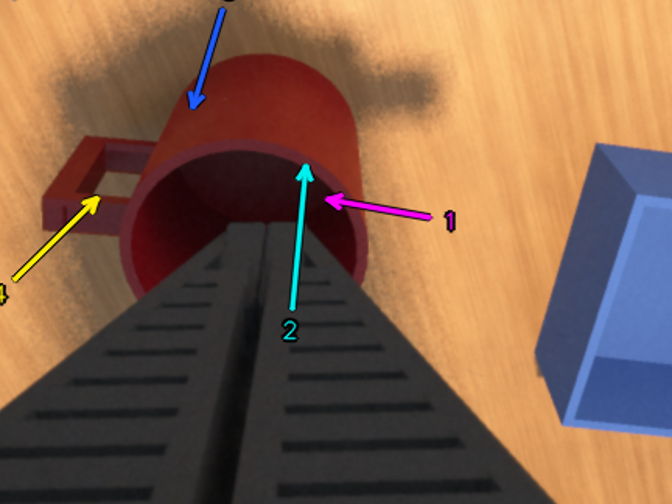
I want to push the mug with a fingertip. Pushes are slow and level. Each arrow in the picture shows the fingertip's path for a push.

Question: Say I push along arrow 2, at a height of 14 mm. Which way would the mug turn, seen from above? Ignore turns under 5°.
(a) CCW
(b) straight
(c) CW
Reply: a
